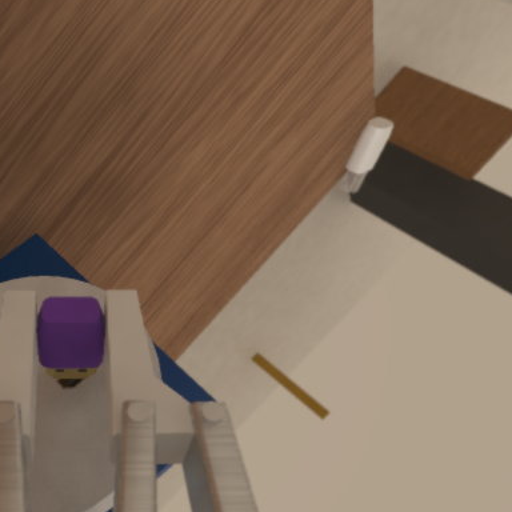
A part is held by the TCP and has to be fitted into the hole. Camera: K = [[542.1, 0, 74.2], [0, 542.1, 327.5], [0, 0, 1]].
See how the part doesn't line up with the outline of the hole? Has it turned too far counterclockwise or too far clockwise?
clockwise
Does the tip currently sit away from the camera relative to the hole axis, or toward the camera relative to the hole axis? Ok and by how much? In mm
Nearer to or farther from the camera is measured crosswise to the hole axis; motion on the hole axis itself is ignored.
Toward, 2.3 mm
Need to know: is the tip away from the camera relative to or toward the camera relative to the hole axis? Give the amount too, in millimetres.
Toward, 2.3 mm
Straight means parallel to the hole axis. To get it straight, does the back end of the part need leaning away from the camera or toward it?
Toward the camera
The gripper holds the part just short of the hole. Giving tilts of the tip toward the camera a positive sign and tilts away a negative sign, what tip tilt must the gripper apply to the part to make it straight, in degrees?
-2°
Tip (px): (71, 372)
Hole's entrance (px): (81, 371)
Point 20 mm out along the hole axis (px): (68, 337)
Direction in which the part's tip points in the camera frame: [0.00, 0.61, 0.79]
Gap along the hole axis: 6.1 mm
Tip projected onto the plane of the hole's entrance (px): (75, 381)
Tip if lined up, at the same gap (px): (77, 361)
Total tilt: 13°
